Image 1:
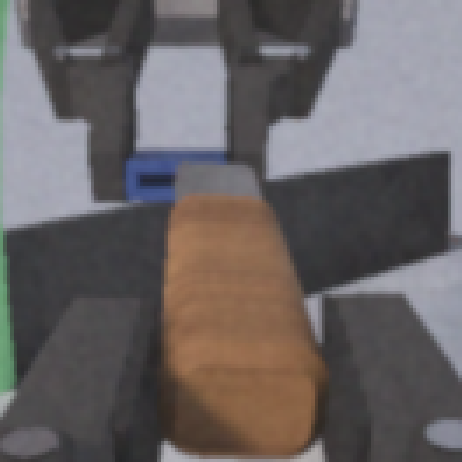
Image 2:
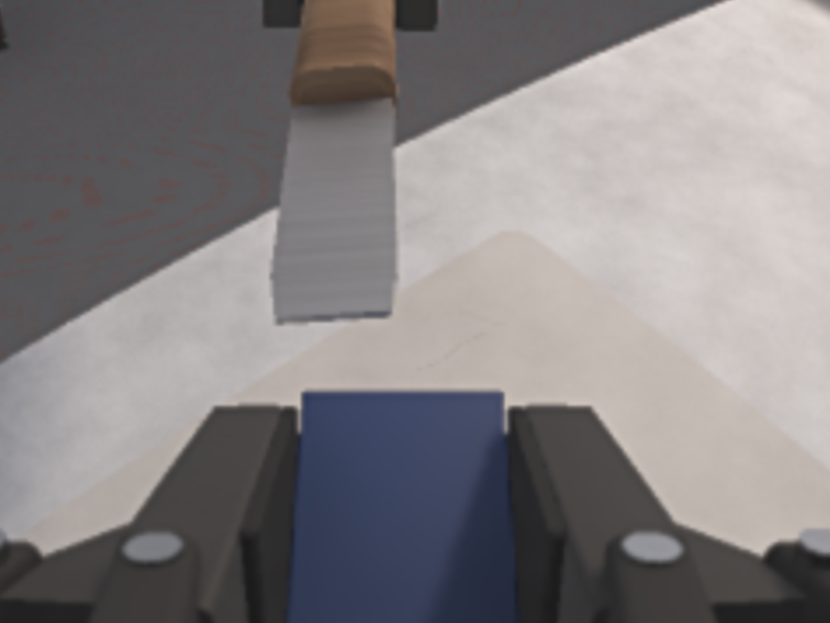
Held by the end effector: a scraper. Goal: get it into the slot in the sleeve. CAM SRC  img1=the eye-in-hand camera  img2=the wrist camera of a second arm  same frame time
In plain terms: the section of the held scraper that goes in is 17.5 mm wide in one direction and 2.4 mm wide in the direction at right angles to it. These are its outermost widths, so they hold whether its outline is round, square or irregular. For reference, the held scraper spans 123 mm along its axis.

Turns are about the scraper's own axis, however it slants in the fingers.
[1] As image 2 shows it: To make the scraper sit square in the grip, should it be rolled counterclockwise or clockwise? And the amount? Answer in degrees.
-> Clockwise, 5°
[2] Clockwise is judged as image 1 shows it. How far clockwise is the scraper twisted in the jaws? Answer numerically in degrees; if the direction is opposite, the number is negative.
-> +5
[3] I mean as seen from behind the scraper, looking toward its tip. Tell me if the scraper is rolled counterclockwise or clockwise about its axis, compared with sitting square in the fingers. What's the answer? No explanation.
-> Clockwise
